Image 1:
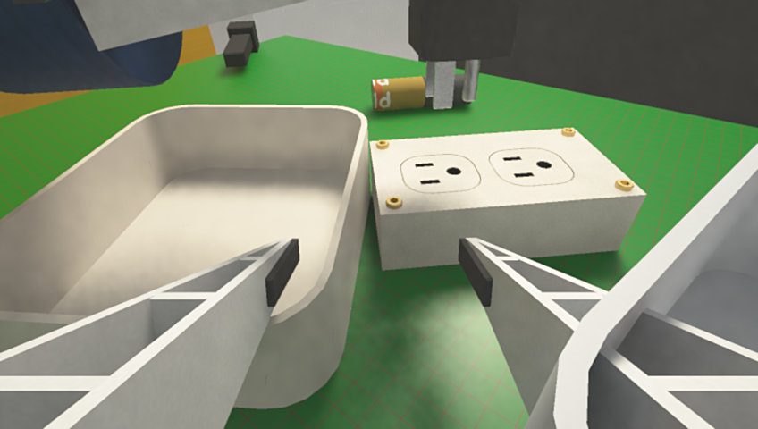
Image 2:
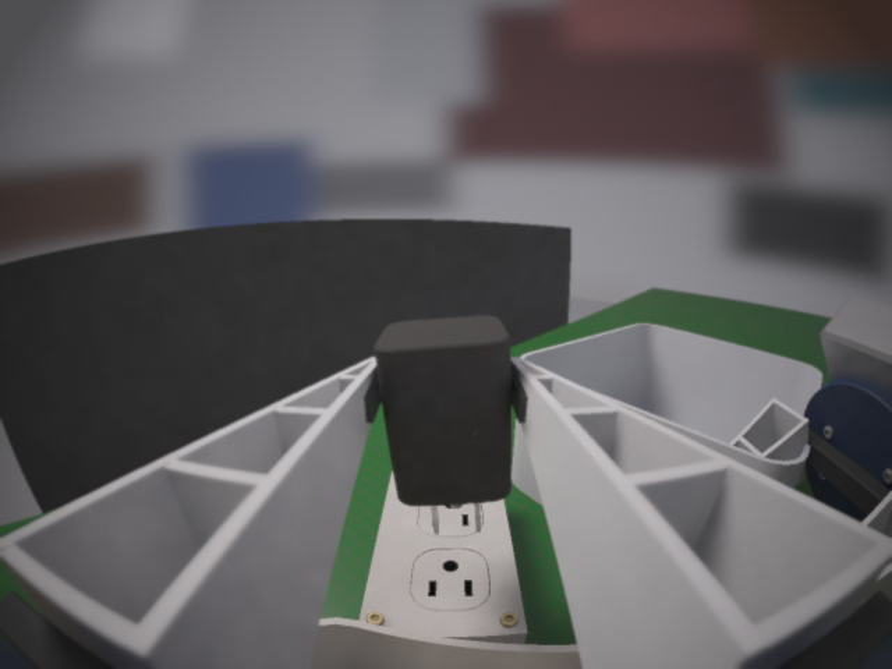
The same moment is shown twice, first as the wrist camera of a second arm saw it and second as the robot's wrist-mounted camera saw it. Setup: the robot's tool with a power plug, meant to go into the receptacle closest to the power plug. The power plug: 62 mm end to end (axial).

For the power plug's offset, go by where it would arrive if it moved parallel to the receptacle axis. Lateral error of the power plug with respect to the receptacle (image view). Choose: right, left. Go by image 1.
Right
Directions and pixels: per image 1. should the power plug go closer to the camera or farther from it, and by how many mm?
farther from the camera, 2 mm
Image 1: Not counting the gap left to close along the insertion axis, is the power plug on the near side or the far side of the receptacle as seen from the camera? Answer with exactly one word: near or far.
near
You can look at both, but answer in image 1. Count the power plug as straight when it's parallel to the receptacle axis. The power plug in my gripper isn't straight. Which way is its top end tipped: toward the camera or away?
Away from the camera.
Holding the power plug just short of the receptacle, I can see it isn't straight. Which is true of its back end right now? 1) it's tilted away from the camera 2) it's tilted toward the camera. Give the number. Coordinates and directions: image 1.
1
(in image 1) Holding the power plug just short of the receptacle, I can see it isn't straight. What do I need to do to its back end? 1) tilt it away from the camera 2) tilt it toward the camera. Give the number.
2
